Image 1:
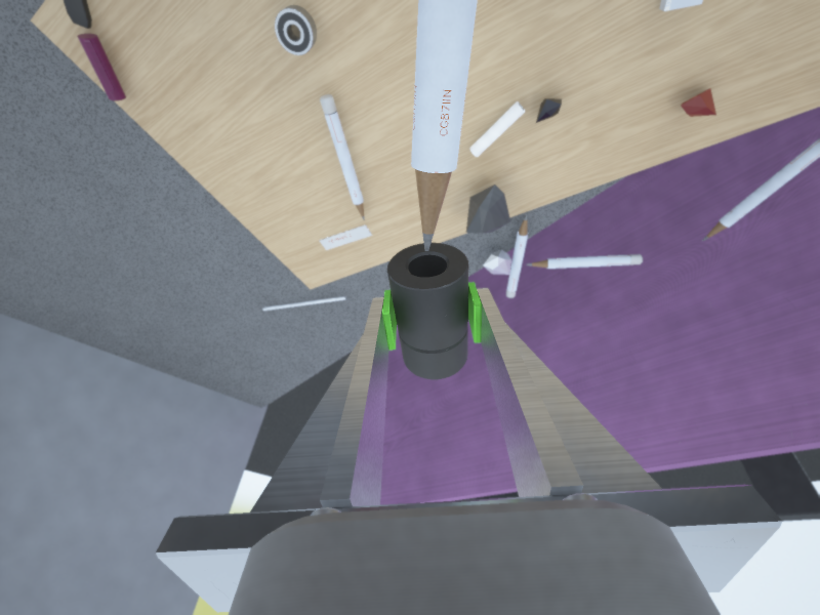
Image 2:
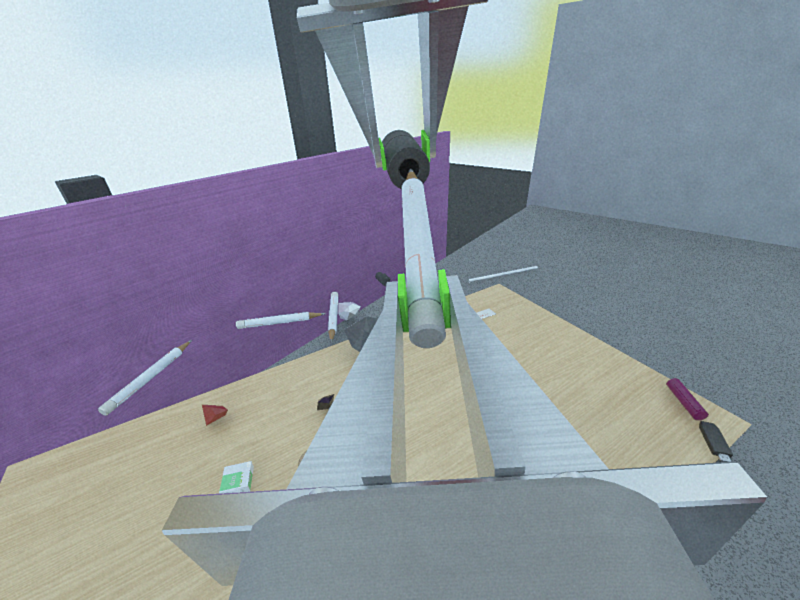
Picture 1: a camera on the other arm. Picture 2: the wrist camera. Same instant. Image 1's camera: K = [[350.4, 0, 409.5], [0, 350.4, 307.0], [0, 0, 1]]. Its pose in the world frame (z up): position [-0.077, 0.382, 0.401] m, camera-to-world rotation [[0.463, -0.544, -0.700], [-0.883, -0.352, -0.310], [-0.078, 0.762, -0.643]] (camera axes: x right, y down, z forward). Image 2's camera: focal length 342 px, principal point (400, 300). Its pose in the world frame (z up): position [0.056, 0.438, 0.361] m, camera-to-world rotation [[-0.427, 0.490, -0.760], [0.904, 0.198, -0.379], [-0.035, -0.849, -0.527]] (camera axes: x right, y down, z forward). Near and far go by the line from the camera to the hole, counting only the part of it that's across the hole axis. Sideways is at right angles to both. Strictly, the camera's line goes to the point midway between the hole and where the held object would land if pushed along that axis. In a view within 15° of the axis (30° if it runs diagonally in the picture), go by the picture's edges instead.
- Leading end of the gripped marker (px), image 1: (426, 250)
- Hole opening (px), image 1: (427, 263)
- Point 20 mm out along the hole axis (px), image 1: (422, 206)
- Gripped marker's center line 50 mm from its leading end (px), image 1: (443, 47)
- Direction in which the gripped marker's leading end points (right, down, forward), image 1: [-0.04, 0.78, 0.62]
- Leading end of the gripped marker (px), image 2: (410, 170)
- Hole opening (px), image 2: (409, 169)
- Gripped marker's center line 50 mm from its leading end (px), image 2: (415, 211)
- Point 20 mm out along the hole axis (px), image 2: (415, 181)
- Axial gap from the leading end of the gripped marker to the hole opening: 6.4 mm
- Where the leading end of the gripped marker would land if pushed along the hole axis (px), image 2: (408, 166)
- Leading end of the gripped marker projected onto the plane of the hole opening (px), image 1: (428, 267)
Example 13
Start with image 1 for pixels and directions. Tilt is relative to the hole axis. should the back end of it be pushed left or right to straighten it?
left
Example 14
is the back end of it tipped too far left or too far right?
right
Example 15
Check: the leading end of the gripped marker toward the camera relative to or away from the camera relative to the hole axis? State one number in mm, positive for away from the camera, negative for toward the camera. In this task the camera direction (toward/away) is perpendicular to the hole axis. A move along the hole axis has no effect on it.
-1.9
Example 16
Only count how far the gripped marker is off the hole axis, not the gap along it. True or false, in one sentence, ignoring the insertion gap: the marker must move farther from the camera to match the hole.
True, it must move farther from the camera.
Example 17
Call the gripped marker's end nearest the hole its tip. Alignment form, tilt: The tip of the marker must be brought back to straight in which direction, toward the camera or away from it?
The tip must be brought back 3.7° away from the camera.
